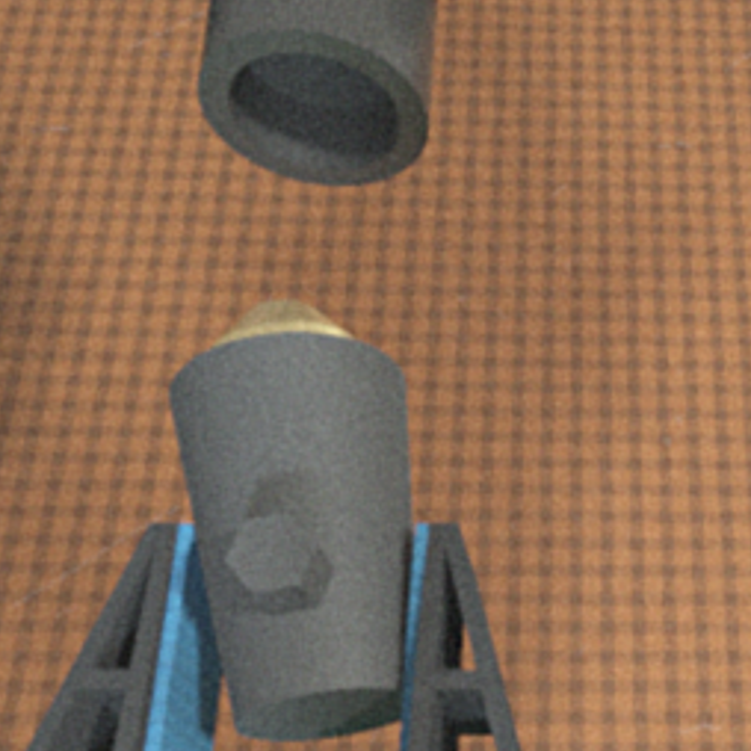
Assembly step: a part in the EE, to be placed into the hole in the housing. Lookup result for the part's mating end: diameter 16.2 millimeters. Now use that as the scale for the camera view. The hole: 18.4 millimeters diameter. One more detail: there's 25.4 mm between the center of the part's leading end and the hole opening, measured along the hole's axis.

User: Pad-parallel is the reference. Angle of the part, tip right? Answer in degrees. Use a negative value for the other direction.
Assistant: -11

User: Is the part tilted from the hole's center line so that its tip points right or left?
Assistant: left

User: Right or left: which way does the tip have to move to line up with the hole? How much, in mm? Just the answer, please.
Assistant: right, 1 mm

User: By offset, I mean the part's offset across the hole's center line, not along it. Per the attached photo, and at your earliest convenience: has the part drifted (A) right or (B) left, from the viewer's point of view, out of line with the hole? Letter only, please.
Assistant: B

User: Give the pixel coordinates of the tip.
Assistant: [281, 321]

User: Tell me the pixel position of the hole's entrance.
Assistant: [315, 114]

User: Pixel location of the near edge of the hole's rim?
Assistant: [322, 55]

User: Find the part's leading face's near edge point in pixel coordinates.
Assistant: [282, 299]

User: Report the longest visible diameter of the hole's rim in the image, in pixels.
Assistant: 177 px

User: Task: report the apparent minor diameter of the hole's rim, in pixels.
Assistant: 111 px

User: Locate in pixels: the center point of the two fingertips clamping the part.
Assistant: [321, 550]

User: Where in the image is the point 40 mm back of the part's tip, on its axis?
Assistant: [327, 689]

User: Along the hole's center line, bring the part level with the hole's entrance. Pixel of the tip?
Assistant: [302, 119]
